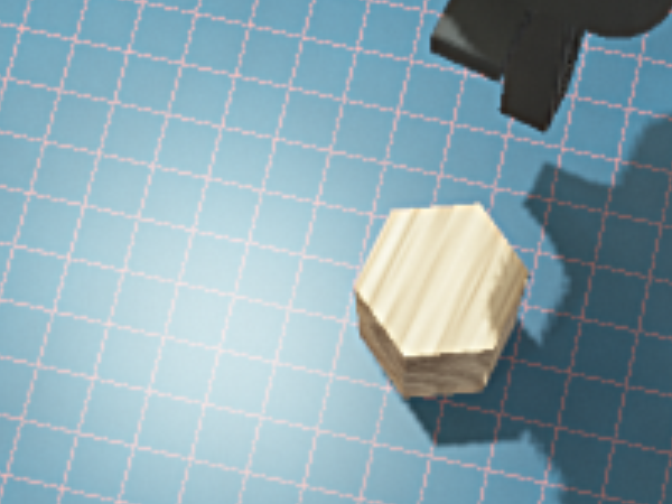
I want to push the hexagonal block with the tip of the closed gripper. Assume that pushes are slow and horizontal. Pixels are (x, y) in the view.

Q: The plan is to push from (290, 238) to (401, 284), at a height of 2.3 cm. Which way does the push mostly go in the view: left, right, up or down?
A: right

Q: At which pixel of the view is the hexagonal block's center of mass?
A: (439, 305)

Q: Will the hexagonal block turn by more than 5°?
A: No
